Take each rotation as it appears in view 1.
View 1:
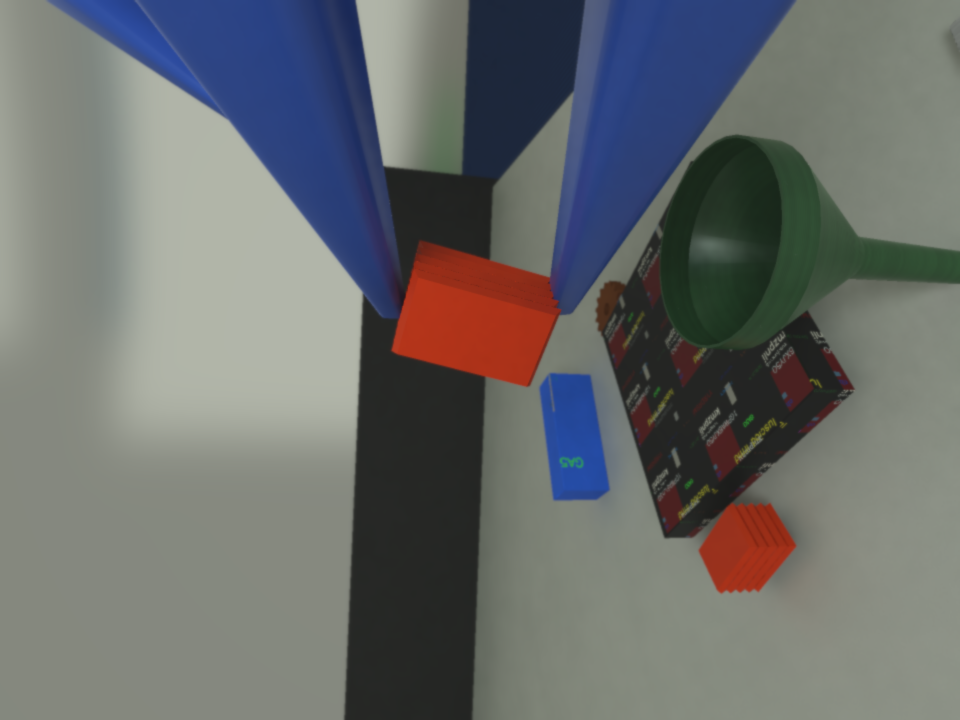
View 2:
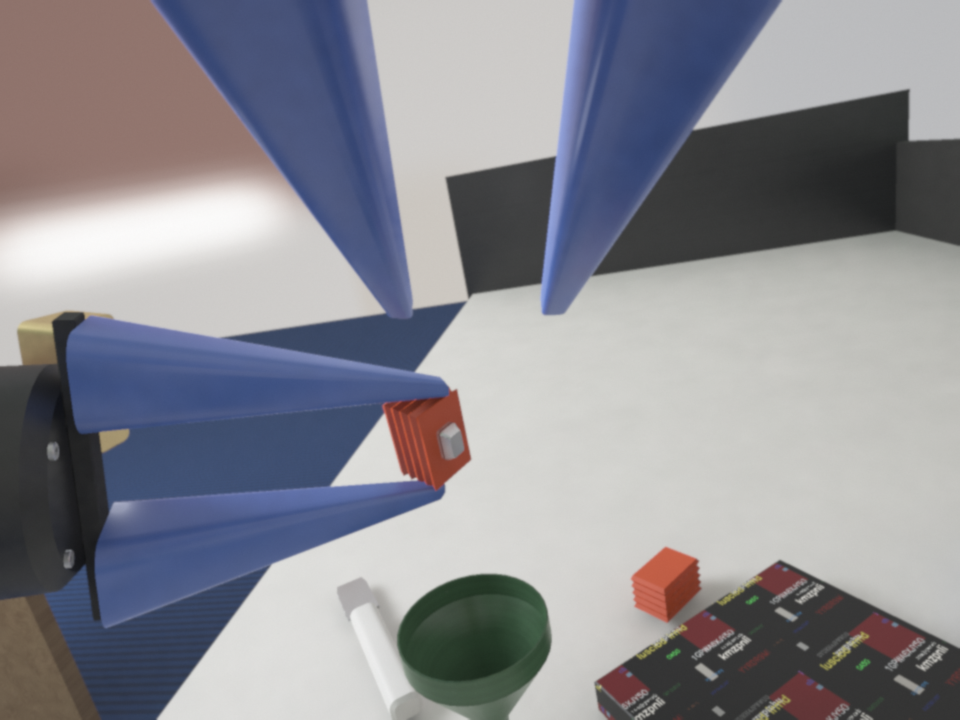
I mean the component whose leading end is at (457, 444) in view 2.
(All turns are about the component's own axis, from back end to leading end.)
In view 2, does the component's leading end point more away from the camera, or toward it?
Toward
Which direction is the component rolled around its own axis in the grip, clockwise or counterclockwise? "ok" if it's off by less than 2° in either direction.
Clockwise
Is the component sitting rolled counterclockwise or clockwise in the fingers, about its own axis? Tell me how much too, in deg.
Clockwise, 18°
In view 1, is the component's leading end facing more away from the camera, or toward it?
Away
